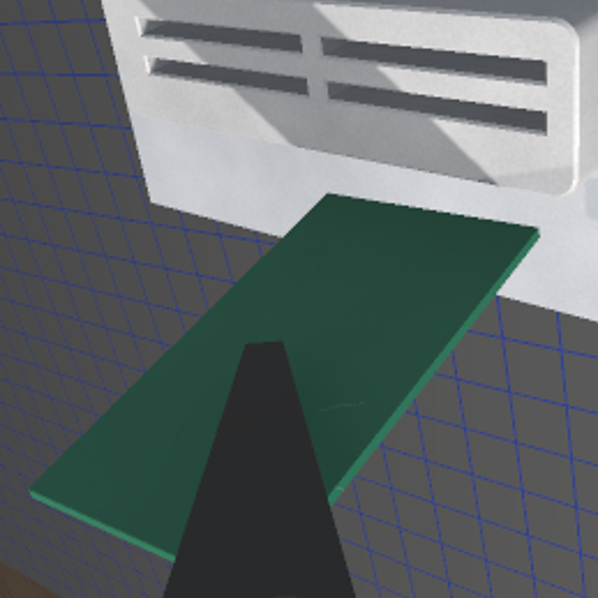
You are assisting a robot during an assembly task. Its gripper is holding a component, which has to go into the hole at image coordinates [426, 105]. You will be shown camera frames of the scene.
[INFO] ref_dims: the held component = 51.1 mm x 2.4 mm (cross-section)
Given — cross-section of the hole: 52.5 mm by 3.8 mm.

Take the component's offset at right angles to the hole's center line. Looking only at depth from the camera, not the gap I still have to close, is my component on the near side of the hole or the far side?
It's on the far side.
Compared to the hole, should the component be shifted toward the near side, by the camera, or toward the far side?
Toward the near side, 13 mm.
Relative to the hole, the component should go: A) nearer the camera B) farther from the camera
A
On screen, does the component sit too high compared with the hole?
No
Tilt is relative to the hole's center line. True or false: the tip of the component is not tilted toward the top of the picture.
False
